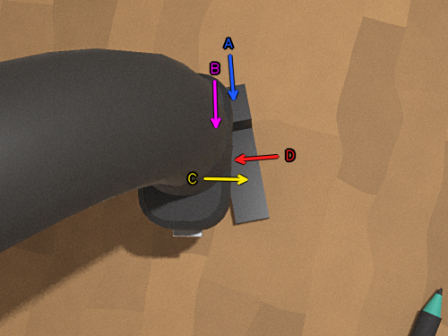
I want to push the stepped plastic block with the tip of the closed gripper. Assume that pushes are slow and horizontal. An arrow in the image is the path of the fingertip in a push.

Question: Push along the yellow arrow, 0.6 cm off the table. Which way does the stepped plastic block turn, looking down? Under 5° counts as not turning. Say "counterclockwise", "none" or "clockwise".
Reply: counterclockwise
